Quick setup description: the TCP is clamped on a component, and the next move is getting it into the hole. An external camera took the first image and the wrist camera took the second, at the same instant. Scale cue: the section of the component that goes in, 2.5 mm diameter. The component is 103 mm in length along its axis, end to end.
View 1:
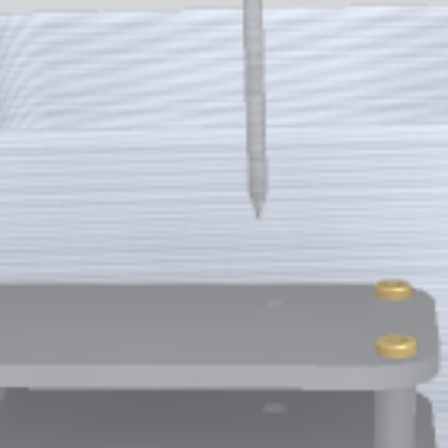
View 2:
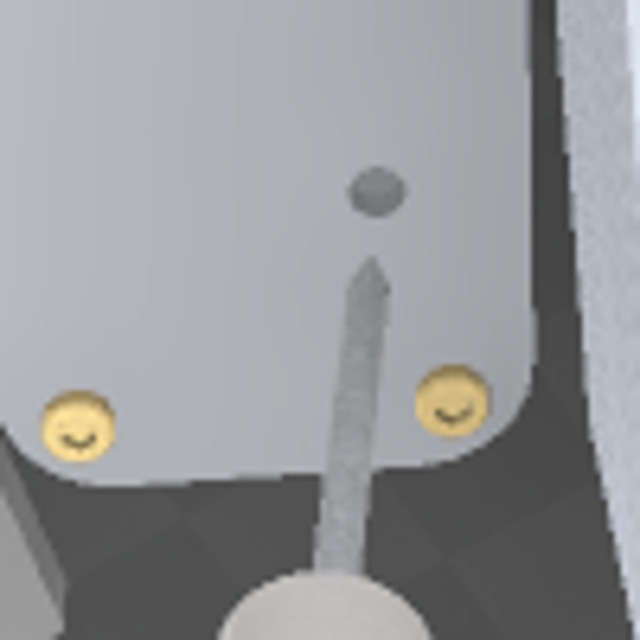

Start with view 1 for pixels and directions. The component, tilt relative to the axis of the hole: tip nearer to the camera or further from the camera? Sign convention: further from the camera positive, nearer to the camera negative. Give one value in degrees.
7
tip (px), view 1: (258, 218)
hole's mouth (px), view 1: (274, 303)
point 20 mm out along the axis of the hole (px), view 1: (272, 156)
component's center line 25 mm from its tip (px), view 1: (253, 29)
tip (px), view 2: (371, 258)
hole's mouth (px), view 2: (377, 192)
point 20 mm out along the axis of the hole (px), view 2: (398, 352)
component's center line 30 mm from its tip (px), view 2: (340, 537)
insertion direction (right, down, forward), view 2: [-0.03, -0.71, 0.71]
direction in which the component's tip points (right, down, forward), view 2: [0.08, -0.71, 0.70]
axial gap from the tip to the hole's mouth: 11.9 mm
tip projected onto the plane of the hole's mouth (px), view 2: (360, 167)
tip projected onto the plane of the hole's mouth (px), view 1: (259, 306)
